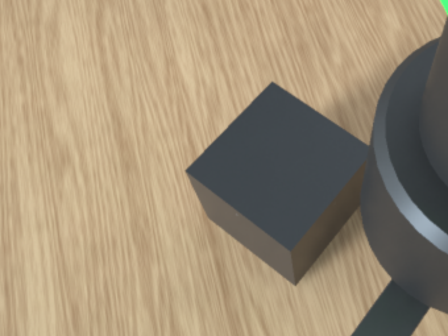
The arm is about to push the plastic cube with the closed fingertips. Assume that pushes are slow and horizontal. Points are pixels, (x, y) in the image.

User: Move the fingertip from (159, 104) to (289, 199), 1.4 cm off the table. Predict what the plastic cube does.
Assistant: It slides along with almost no turn.
